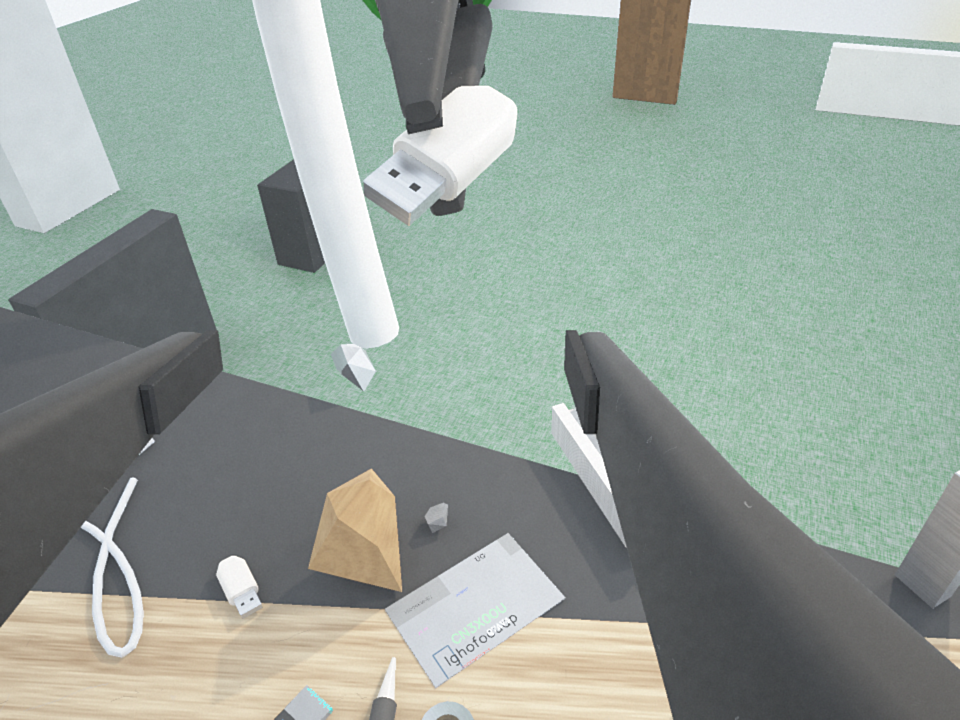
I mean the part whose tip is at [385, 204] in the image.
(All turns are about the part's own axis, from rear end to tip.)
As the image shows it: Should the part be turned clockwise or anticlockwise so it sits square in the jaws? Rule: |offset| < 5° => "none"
Anticlockwise
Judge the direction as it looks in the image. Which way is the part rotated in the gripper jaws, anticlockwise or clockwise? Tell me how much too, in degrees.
26.3° clockwise
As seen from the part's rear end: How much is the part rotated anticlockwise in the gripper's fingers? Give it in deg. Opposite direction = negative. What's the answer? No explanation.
26.3
